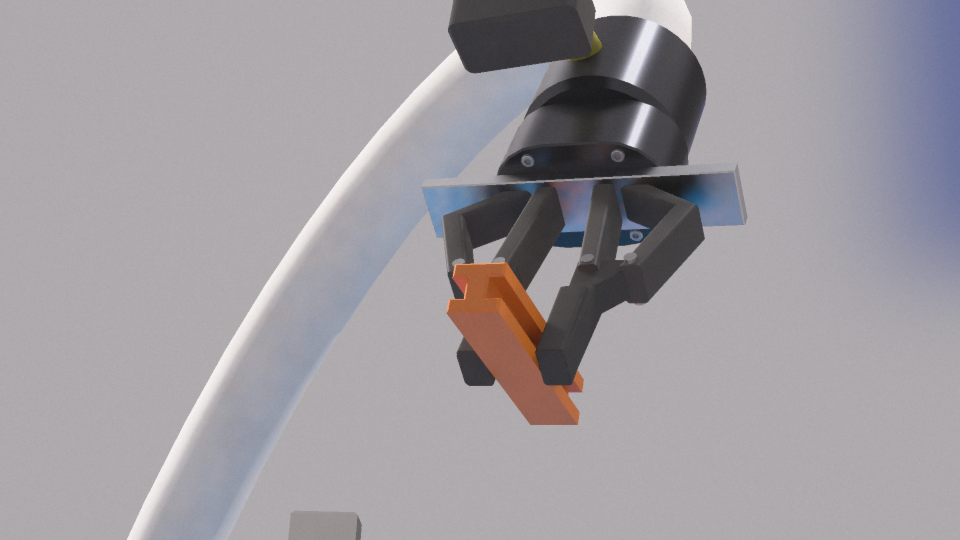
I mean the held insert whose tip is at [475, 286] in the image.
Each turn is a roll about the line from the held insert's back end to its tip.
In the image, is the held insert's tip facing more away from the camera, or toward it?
Toward
